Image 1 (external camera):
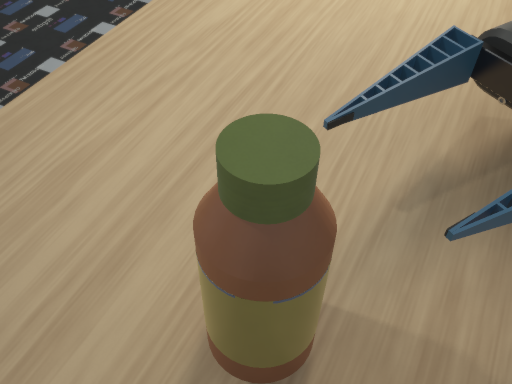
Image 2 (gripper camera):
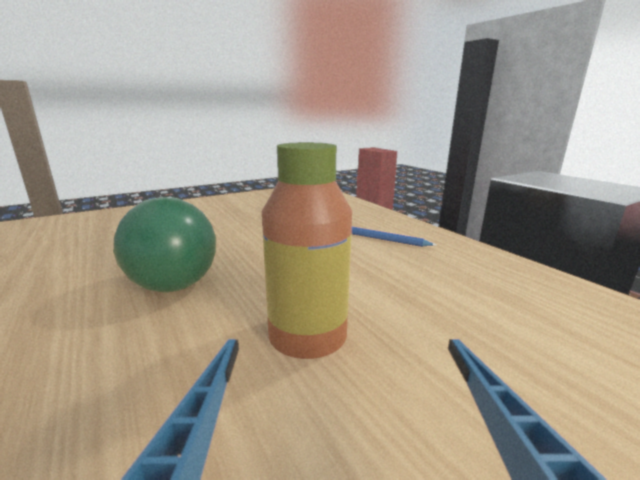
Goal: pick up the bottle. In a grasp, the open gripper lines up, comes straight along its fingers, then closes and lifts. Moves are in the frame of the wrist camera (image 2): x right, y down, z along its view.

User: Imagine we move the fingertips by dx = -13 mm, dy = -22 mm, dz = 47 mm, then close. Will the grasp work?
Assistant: No

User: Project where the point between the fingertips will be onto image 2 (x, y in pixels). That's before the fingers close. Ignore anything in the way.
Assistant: [309, 268]

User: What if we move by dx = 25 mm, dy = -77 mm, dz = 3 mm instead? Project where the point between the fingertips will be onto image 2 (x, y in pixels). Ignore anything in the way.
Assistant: [413, 123]

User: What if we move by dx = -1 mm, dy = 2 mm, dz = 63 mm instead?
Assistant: [333, 312]
